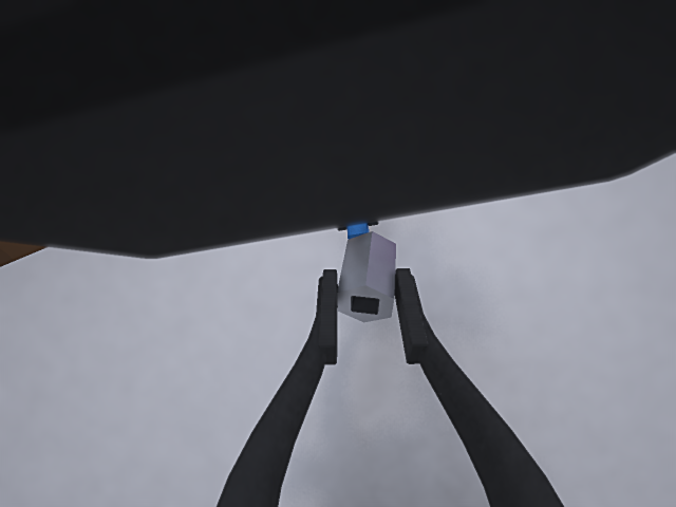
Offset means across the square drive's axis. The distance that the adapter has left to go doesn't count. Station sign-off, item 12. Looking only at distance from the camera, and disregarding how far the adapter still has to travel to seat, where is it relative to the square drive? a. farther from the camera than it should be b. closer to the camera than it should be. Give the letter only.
b

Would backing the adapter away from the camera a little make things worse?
No

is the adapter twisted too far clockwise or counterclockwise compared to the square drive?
clockwise

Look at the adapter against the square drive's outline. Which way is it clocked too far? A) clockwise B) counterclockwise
A

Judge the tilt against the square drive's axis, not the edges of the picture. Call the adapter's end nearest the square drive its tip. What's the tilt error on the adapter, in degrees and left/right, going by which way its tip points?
9° right

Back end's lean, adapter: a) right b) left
b

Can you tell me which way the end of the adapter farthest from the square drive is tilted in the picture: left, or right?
Left

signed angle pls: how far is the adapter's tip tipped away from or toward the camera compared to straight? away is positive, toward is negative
-3°

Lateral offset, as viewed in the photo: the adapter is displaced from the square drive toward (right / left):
Right

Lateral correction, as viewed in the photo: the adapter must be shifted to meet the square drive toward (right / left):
Left
